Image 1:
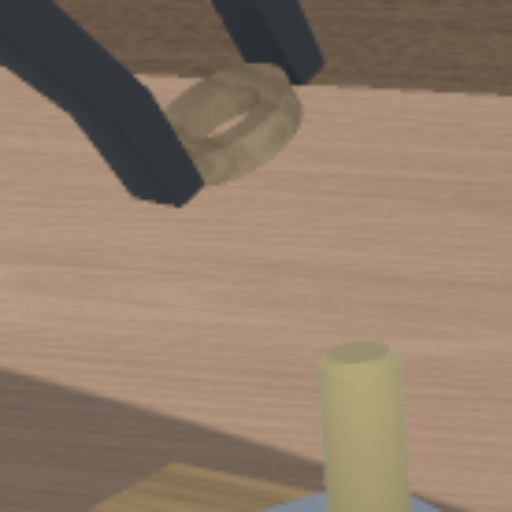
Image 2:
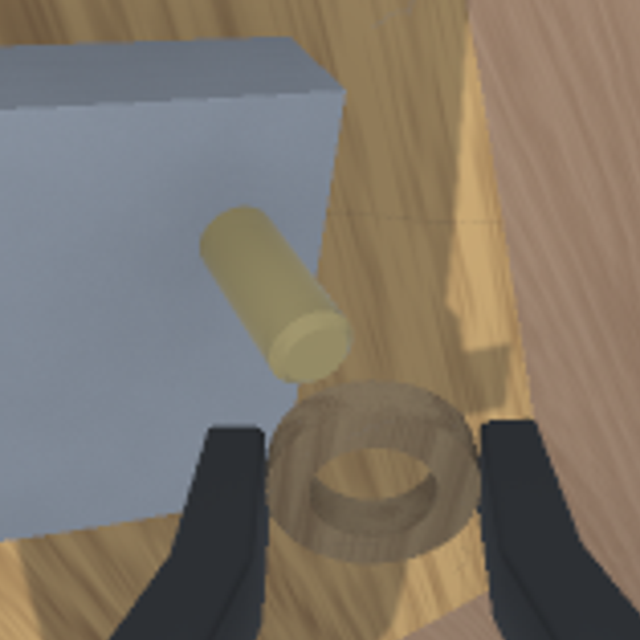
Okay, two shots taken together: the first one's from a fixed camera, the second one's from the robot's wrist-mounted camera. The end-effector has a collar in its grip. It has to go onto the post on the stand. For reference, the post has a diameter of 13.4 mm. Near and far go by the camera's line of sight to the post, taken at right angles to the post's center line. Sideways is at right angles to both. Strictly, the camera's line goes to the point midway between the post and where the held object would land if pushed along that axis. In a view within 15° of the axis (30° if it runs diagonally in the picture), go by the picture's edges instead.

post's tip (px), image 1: [358, 352]
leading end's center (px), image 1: [236, 139]
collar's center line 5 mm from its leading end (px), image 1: [222, 115]
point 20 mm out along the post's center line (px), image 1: [350, 232]
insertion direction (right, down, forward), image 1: [0.04, 0.95, 0.31]
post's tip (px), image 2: [316, 355]
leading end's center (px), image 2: [372, 456]
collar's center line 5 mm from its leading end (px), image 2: [373, 487]
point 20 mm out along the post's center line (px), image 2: [380, 443]
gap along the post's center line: 34.7 mm
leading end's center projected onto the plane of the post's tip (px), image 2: [255, 288]
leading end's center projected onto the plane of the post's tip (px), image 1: [253, 346]

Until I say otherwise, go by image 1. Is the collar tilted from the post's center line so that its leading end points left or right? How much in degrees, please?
22° right

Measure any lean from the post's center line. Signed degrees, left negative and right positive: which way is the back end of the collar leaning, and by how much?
-22°

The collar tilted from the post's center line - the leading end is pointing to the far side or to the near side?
far side

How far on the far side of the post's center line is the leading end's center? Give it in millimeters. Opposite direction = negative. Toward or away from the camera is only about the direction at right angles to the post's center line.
6.2

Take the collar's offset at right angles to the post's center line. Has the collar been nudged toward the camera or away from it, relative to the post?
Away from it

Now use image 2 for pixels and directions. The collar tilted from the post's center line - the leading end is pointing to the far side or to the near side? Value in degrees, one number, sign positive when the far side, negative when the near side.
15
